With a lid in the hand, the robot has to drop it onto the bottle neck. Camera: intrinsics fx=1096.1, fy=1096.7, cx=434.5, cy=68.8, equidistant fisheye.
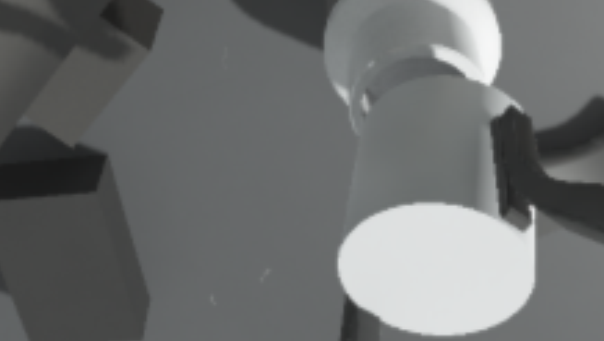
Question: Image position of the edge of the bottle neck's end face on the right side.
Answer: (486,98)

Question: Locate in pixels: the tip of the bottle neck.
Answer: (419,107)

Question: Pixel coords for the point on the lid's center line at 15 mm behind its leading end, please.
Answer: (442,204)

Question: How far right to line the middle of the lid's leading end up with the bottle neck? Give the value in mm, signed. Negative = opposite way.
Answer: -4

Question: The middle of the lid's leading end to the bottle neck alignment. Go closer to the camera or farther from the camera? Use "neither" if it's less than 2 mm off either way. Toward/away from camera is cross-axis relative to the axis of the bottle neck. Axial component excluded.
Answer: neither

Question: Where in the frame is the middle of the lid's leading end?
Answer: (447,143)

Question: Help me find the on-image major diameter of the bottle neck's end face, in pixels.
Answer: 136

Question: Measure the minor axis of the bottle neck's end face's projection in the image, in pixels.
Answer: 115

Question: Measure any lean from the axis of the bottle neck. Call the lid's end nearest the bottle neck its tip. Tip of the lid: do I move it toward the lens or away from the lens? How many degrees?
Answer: Away from the lens, 7°

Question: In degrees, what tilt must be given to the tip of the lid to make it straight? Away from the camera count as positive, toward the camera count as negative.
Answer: +7°

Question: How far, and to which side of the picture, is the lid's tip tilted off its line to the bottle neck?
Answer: 9° to the right

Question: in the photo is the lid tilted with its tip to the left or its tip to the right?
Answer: right

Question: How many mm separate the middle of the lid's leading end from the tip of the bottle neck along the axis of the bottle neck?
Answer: 12 mm

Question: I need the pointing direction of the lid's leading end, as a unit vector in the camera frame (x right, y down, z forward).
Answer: [0.07, -0.61, 0.79]

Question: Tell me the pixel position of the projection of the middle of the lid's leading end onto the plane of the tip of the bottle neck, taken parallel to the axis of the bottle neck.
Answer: (441,107)

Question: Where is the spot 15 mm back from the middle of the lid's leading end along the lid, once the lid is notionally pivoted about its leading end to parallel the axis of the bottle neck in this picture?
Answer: (455,194)

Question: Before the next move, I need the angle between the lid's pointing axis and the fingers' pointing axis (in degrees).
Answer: 16
